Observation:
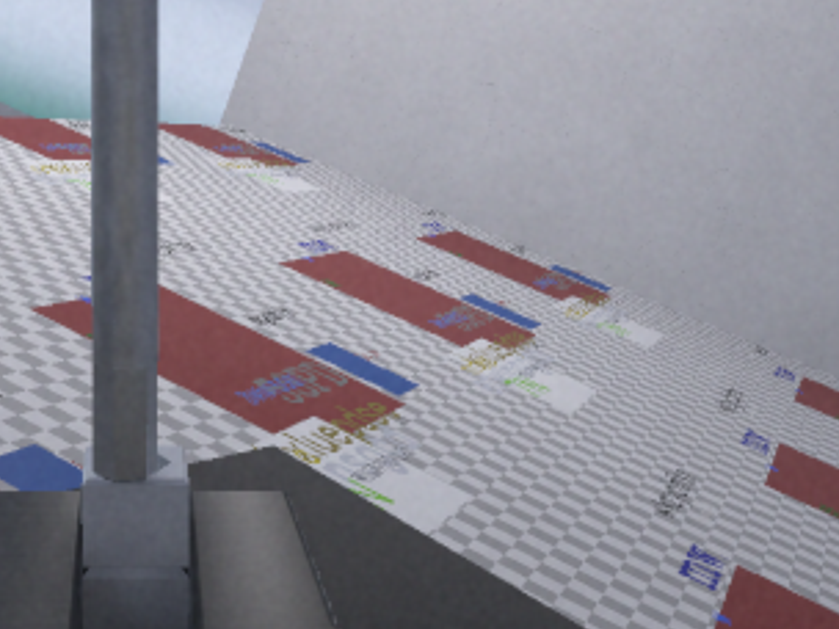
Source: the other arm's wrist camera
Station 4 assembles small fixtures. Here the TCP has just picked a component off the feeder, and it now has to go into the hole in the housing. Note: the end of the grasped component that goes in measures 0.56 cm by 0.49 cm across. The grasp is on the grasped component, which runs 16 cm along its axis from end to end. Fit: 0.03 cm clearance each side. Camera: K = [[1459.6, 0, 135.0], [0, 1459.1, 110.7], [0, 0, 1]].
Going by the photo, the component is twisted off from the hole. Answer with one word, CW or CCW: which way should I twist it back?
CW
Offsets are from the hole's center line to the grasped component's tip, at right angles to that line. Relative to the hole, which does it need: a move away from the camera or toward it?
away
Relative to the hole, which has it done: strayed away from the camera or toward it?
toward
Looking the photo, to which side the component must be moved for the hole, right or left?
Right
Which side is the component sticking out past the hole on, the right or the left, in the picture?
left
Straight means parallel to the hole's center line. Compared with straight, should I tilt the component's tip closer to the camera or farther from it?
Farther from the camera.
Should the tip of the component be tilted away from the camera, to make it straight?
Yes
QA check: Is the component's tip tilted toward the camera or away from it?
The tip is tilted 2° toward the camera.
